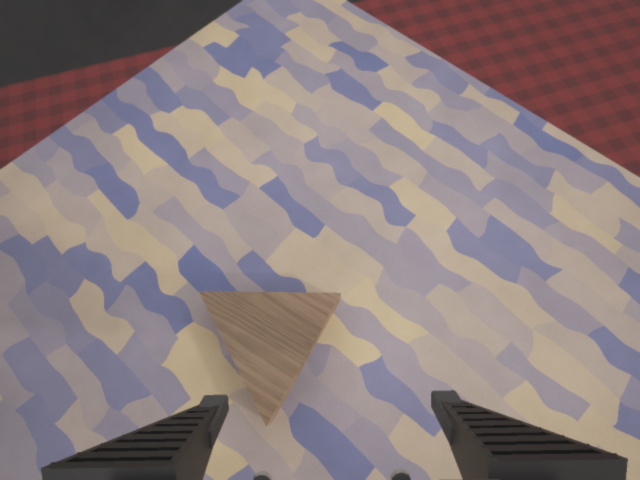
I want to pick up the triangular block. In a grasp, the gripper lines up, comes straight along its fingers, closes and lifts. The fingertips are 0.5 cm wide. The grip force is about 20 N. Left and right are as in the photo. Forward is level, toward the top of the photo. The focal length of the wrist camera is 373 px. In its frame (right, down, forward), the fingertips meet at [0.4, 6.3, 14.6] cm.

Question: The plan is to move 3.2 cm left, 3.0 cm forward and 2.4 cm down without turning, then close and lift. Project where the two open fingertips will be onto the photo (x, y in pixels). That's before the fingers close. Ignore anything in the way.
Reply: [182, 333] and [344, 329]

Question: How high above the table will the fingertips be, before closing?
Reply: 1.8 cm

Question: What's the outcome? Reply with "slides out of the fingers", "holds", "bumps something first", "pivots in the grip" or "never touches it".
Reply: slides out of the fingers
